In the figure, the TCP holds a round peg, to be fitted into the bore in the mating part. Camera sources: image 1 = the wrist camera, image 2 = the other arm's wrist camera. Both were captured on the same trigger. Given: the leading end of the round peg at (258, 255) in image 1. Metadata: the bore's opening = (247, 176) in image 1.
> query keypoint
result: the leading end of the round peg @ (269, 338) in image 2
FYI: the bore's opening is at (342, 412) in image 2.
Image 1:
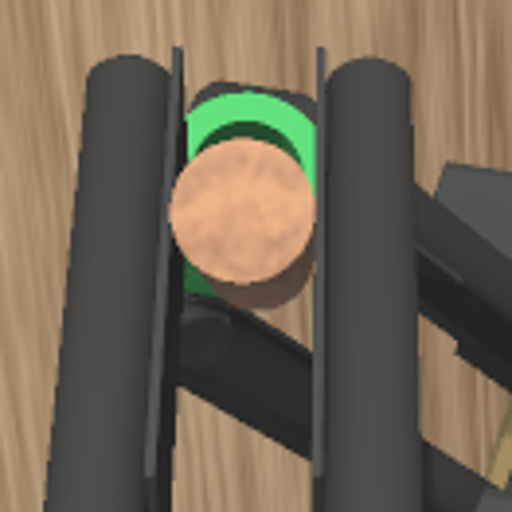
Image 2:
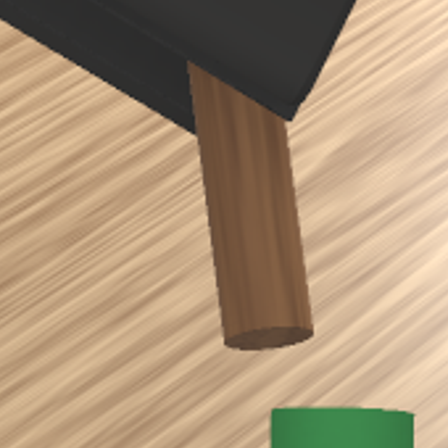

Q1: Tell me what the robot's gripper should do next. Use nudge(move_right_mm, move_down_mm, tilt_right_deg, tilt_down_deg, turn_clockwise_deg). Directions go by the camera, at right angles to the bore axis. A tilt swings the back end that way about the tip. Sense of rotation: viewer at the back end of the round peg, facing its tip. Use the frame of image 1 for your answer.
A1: nudge(-0.1, -7.0, 9, -6, 0)
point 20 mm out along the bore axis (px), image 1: (286, 116)
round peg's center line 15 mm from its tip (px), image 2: (247, 174)
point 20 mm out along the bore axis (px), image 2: (346, 190)
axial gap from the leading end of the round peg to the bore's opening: 6.2 mm
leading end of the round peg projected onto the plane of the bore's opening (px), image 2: (268, 408)
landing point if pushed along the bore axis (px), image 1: (247, 269)
